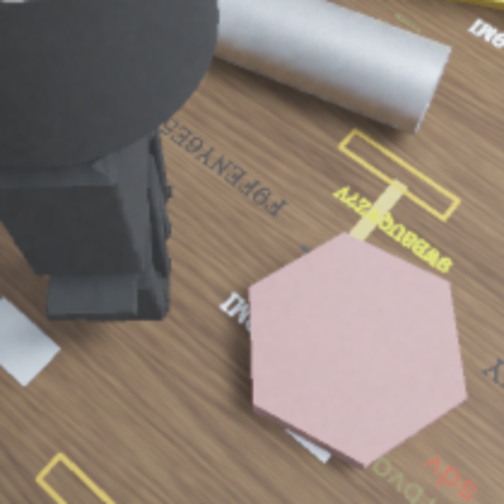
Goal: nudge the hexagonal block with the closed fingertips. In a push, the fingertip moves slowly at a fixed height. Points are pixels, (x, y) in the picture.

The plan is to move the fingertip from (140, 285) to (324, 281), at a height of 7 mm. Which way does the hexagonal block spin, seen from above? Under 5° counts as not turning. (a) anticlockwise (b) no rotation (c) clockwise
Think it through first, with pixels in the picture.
In the picture, it goes mostly right.
The center of mass is at (352, 345).
The push's line passes above the center of mass.
Pushing right, above the center of mass, turns it clockwise.
Answer: c
